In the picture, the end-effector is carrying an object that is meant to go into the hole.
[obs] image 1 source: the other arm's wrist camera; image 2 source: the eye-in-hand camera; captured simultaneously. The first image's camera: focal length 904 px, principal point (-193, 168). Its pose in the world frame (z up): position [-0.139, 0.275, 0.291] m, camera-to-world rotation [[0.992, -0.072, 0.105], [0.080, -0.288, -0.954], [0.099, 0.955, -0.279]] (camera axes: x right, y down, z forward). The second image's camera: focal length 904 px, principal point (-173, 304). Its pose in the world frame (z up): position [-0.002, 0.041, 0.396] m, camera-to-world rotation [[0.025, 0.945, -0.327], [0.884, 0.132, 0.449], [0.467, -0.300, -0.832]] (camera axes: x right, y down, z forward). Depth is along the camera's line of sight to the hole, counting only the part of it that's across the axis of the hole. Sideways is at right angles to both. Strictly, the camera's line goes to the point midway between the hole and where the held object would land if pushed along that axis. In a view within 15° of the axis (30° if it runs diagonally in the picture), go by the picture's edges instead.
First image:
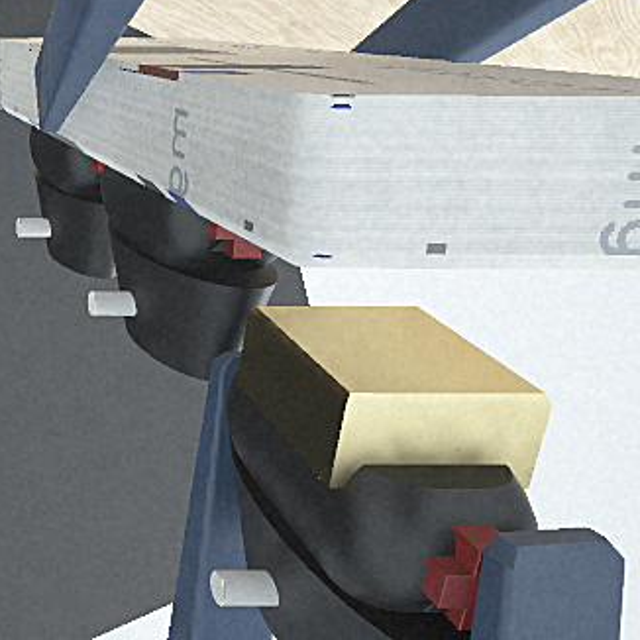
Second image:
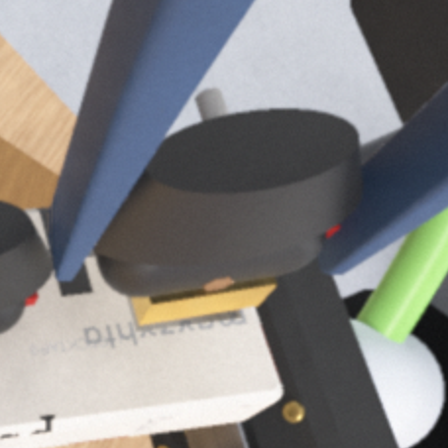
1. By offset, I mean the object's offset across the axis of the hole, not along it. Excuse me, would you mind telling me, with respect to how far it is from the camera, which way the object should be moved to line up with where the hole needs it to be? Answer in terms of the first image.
Nearer the camera

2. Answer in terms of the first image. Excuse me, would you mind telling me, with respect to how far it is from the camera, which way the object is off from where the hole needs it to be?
Too far from the camera

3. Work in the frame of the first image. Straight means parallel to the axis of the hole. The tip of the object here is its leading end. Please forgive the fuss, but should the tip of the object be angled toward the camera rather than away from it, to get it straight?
No

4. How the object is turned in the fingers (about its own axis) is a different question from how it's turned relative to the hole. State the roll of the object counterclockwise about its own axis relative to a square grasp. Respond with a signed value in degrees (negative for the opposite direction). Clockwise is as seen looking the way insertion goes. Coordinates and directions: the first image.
+6

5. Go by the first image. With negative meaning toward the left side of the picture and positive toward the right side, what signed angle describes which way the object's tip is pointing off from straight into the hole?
+4°

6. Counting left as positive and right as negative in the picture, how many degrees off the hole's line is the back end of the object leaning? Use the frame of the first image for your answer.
4°

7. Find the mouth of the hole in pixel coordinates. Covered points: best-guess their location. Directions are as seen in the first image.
(401, 232)

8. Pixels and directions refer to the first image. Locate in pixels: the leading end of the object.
(387, 345)

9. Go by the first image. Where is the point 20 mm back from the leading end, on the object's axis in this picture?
(354, 493)

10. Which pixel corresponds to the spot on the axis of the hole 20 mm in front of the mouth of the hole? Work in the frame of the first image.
(378, 408)

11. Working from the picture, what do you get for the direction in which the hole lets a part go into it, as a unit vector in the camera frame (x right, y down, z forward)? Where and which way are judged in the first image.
[0.01, -0.98, -0.18]

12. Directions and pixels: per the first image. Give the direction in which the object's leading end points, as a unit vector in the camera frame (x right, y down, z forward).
[0.01, -0.95, -0.30]

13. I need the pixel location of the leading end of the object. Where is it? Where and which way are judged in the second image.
(179, 265)

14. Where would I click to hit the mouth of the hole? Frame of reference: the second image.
(173, 275)

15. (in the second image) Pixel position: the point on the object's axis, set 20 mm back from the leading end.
(209, 216)

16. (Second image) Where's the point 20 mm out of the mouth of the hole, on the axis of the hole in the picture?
(213, 230)

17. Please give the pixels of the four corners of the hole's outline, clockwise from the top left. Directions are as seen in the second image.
(108, 234), (209, 221), (242, 318), (136, 331)

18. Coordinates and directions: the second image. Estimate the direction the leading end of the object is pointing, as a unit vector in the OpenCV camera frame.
[0.11, 0.36, 0.92]

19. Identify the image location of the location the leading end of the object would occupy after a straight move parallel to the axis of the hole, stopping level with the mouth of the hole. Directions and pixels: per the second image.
(152, 295)

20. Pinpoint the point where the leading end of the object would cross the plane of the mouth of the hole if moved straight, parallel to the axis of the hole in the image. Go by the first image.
(403, 219)
